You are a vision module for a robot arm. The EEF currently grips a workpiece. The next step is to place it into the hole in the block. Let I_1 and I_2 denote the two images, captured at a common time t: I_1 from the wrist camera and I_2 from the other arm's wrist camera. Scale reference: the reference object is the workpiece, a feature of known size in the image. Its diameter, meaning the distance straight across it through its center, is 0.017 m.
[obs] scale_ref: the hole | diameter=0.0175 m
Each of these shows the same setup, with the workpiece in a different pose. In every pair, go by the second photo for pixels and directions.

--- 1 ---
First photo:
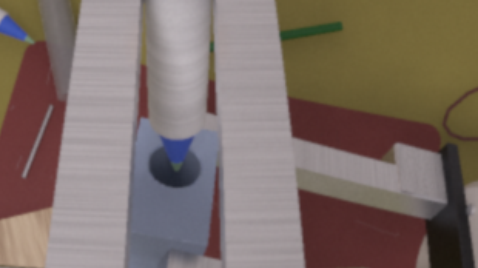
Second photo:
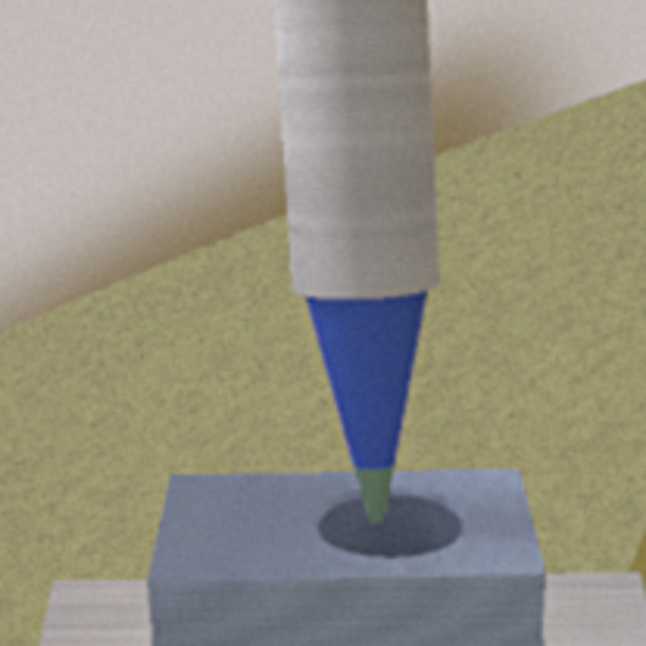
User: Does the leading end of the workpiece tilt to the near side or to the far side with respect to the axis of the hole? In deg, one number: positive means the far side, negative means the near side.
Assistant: -9

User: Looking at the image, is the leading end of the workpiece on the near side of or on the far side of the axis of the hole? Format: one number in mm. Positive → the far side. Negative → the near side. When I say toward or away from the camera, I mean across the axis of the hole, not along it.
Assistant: -0.7

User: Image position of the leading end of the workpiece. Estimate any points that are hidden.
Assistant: (376, 521)

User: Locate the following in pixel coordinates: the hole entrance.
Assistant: (390, 520)

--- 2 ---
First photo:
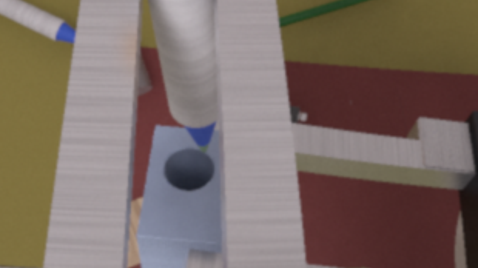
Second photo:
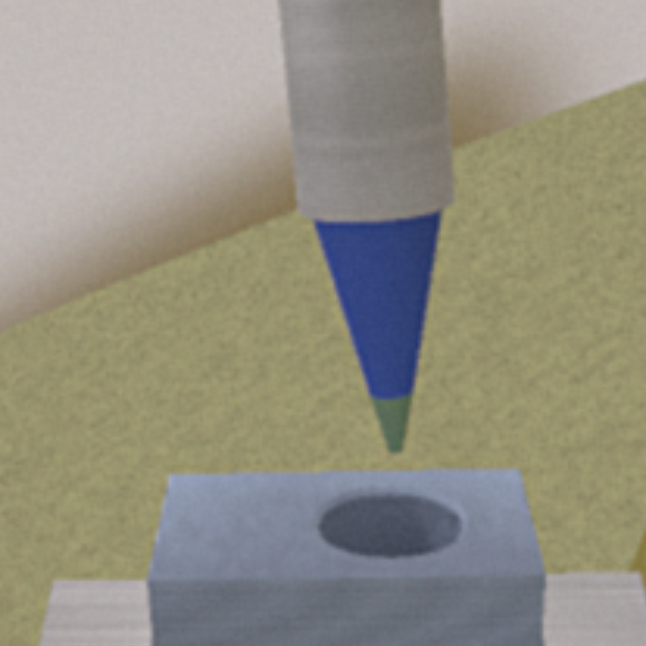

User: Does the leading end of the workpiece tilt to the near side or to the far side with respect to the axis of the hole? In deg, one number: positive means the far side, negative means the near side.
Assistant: -4

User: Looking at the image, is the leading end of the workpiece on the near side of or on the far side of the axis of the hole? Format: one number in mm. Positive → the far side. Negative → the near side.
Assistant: -5.1

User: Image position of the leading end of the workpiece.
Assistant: (395, 450)

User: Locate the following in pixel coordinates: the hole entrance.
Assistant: (390, 520)
